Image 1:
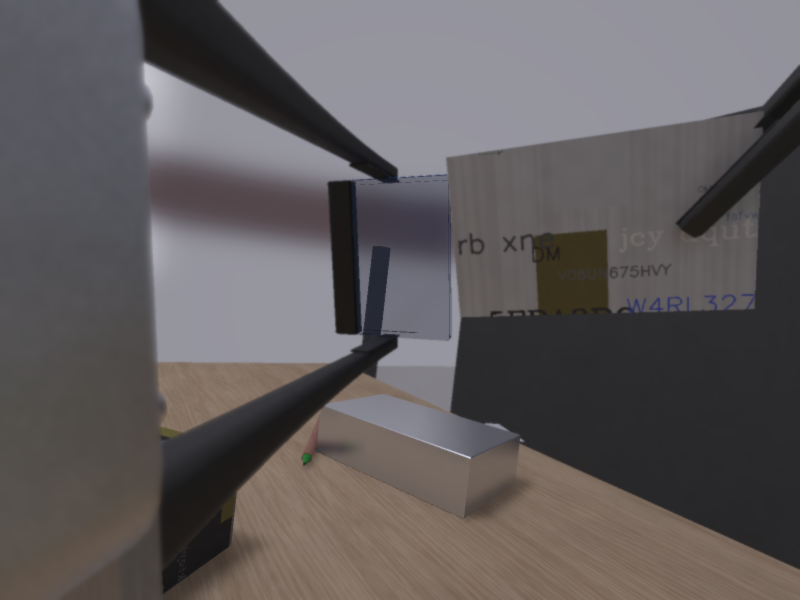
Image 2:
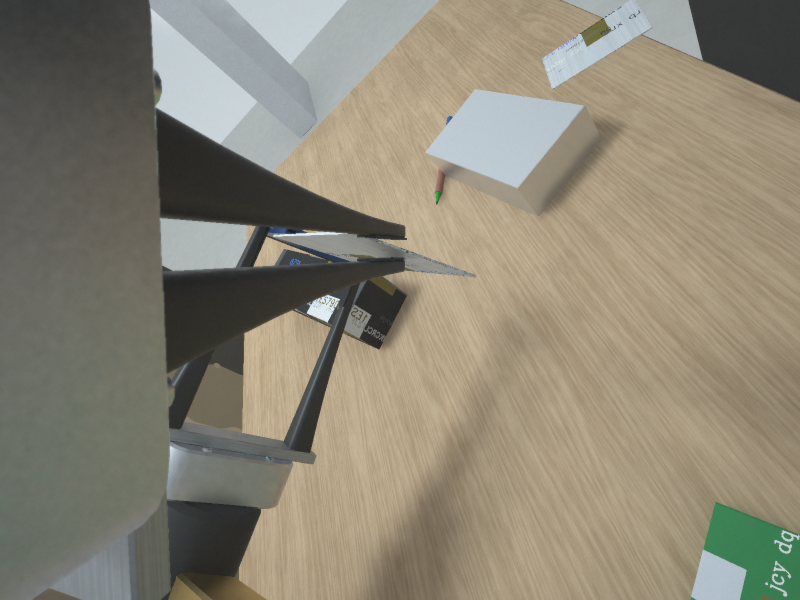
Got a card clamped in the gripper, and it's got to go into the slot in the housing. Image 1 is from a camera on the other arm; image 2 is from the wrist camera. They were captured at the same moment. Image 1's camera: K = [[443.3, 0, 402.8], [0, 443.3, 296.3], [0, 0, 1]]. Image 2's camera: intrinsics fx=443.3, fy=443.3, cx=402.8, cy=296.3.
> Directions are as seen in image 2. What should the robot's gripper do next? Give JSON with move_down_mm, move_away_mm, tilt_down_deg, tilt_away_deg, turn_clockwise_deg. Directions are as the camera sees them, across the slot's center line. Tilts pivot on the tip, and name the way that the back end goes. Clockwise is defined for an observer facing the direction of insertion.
{"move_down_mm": -2.1, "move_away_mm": 7.8, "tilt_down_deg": 1, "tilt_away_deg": 4, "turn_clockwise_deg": 3}
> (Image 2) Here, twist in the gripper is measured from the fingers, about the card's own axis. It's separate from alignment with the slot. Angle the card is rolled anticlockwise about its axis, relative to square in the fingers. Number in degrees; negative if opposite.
-16
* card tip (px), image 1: (453, 240)
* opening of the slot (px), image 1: (449, 259)
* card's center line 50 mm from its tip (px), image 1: (615, 226)
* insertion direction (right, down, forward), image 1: [-0.95, -0.03, 0.31]
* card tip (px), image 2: (324, 251)
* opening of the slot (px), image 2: (336, 249)
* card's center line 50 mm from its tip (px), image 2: (371, 254)
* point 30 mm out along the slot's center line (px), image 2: (366, 251)
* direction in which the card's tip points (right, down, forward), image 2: [-0.54, -0.10, 0.83]
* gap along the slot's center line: 2.2 mm
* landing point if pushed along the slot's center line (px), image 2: (322, 251)
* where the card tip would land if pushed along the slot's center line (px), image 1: (447, 240)
